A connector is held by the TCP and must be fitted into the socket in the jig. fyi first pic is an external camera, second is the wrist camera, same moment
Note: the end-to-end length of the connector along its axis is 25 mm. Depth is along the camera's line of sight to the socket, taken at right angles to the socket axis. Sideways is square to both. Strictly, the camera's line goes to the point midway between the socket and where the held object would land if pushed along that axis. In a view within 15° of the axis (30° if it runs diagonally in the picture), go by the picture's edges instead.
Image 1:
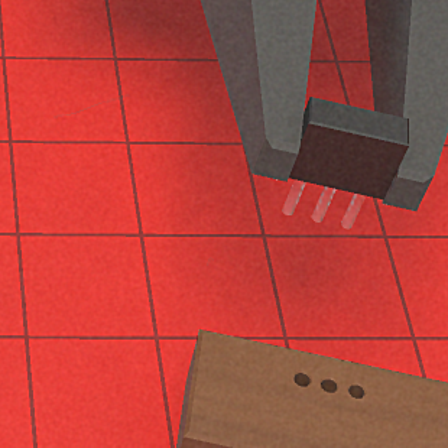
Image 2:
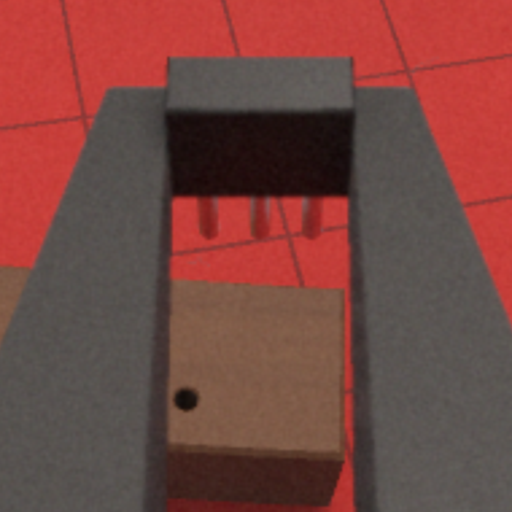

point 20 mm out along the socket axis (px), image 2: (146,325)
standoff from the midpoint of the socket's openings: 44.4 mm
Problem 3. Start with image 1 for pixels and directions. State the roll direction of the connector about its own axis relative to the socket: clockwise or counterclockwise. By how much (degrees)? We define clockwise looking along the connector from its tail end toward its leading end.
counterclockwise, 2°
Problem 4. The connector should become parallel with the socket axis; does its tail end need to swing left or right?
left
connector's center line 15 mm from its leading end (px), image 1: (341,160)
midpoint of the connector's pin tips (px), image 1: (317,217)
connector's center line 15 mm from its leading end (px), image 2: (260,147)
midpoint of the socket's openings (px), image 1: (329,384)
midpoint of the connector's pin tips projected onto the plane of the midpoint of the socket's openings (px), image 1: (270,367)
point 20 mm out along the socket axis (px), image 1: (352,321)
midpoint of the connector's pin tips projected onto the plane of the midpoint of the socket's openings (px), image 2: (234,408)
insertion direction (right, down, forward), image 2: [-0.07, 0.66, 0.75]
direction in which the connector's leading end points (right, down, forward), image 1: [-0.11, 0.71, 0.69]
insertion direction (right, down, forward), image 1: [-0.04, 0.72, 0.69]
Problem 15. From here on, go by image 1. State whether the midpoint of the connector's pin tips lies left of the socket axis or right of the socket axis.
left
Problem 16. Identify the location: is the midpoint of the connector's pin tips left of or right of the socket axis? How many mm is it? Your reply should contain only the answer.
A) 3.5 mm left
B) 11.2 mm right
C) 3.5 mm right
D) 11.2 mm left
D
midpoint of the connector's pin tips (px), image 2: (260,231)
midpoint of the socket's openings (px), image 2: (145,396)
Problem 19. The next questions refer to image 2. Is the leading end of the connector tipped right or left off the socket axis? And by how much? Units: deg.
right, 4°
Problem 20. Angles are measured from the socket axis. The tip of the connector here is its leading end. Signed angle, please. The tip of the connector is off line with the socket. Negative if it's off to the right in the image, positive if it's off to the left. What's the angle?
-4°
